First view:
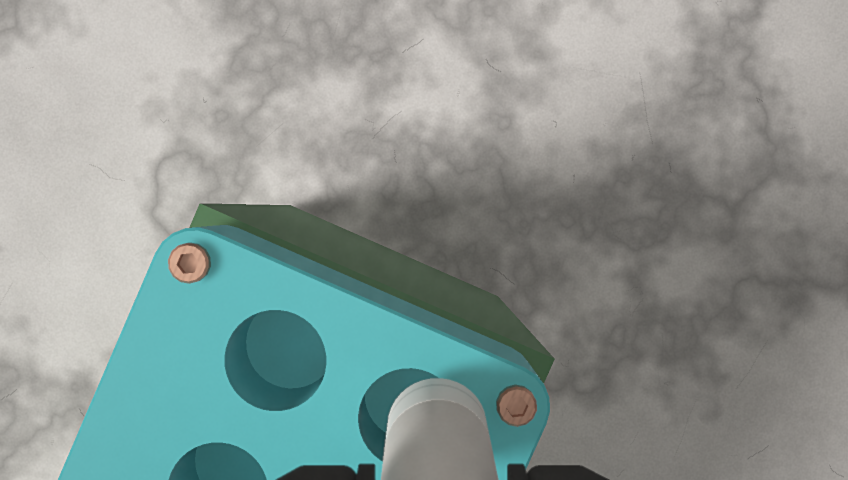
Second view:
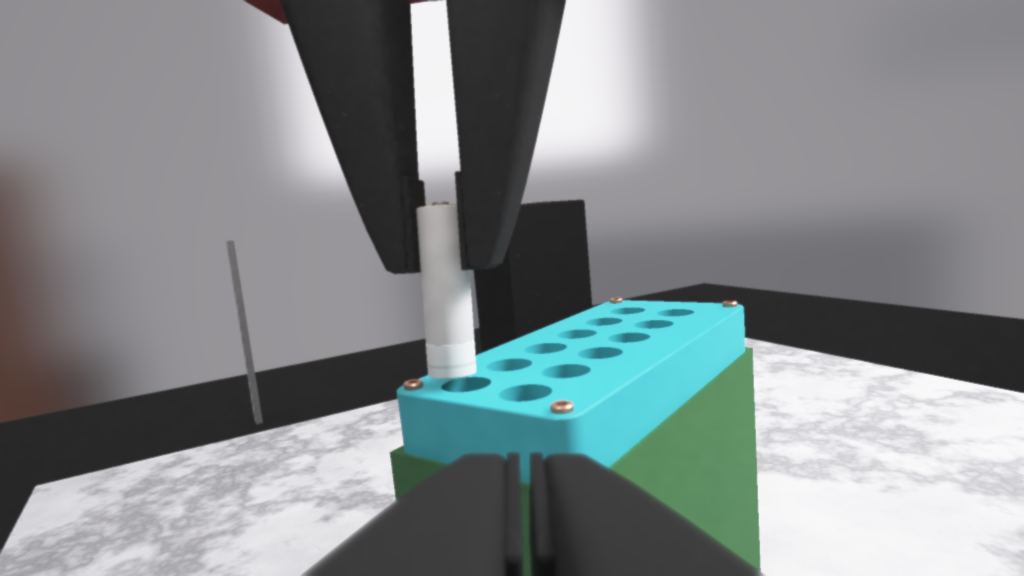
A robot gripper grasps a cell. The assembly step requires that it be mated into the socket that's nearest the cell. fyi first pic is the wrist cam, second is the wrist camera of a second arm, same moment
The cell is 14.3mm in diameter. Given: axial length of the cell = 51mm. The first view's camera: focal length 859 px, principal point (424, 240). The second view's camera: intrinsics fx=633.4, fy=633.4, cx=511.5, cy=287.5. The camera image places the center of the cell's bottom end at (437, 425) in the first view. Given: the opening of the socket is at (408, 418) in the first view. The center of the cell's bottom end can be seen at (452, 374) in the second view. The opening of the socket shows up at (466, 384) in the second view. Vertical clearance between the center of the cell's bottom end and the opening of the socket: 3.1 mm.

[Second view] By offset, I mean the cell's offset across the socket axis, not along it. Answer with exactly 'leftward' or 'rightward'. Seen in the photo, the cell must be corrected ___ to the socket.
rightward
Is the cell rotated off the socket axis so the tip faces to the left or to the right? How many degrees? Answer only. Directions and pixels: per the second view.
left, 2°
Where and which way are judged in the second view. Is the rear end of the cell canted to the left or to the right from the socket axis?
right
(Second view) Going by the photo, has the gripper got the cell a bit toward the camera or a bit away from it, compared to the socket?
A bit away from the camera, 1.5 mm.
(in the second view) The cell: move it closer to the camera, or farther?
Closer
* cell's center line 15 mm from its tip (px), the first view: (438, 466)
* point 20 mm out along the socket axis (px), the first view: (407, 457)
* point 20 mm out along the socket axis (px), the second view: (459, 318)
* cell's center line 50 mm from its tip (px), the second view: (440, 206)
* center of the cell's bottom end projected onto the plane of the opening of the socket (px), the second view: (453, 384)
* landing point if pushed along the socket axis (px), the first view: (436, 419)
